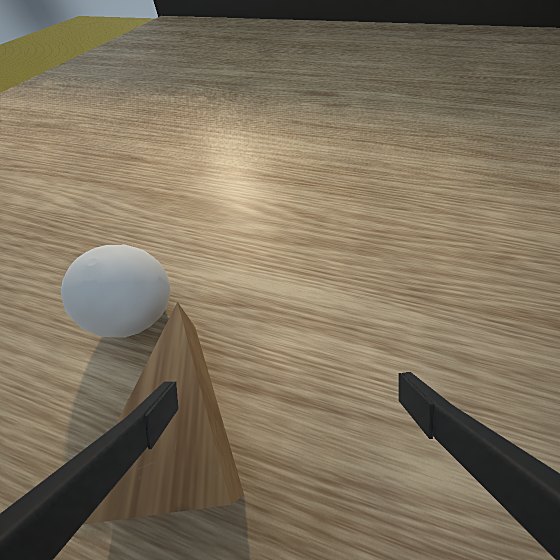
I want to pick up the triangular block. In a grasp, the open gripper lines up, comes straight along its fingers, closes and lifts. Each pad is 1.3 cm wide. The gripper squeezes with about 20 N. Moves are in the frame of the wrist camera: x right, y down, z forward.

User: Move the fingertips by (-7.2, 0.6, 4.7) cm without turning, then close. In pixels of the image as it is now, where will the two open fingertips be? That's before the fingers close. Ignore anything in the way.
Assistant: (91, 372) and (247, 366)

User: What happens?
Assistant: It's held firmly, and lifts cleanly.

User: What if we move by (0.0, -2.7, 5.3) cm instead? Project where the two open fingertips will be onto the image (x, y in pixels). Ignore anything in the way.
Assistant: (209, 318) and (361, 311)

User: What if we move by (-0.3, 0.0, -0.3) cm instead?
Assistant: (169, 398) and (395, 389)

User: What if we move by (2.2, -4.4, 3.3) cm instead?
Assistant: (238, 293) and (410, 286)

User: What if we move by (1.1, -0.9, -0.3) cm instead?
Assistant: (200, 378) and (427, 369)

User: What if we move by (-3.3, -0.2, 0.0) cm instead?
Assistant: (103, 389) and (323, 381)

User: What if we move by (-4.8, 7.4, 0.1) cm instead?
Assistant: (70, 558) and (289, 551)

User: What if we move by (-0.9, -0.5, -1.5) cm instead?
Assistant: (139, 398) and (391, 388)

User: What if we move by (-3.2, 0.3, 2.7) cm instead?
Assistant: (139, 378) and (317, 371)
